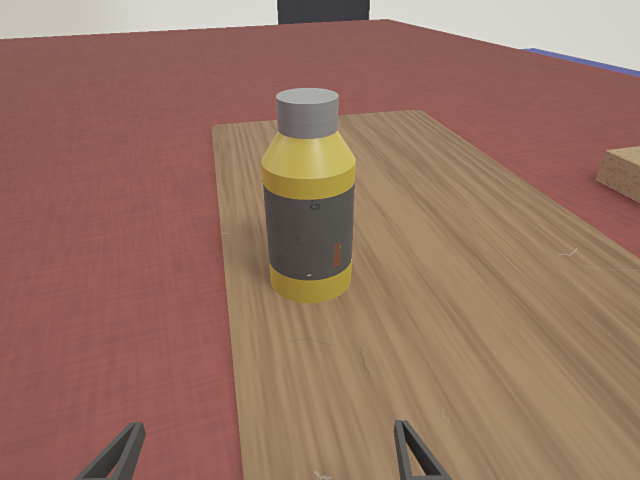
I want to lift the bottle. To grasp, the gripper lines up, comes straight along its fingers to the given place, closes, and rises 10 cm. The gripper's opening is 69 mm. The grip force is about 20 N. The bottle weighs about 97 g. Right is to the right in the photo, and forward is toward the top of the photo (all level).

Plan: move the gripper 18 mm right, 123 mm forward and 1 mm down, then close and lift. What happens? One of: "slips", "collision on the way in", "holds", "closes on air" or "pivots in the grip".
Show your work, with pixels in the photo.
Open fingertips: (259, 214) and (395, 213)
Their height above the table: 43 mm
Way in: clear.
The fingers overlap it by 18 mm from their tips.
Width at the pads: 43 mm
Once gripped, the pads press on it about 10° from head-on.
Weight: about 97 g
Center of mass: (309, 208)
The pads can hold that.
Answer: holds

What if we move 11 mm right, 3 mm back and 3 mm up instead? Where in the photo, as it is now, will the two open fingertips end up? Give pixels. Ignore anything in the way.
(179, 429) and (436, 427)

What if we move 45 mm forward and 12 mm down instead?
(190, 341) and (374, 339)

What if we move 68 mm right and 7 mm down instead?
(389, 442) and (632, 440)

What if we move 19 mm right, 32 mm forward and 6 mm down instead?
(233, 355) and (434, 354)

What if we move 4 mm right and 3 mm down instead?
(159, 435) and (406, 433)
